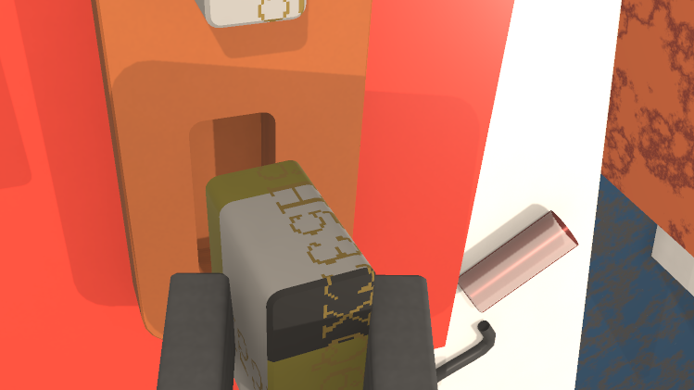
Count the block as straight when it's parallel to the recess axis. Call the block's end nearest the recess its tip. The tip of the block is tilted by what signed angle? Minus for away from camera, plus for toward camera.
+2°
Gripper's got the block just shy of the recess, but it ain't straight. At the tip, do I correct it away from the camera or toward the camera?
Away
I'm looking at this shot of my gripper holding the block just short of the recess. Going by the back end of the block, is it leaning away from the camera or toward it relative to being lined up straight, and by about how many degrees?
Away from the camera, 2°
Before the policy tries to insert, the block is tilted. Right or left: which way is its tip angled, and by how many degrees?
Left, 3 degrees
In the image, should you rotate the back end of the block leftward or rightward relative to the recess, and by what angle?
Leftward, 3°
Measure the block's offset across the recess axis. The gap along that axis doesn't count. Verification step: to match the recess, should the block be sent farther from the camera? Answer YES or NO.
YES
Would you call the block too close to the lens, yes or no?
Yes
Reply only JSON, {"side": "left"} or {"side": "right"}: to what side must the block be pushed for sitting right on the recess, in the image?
{"side": "right"}
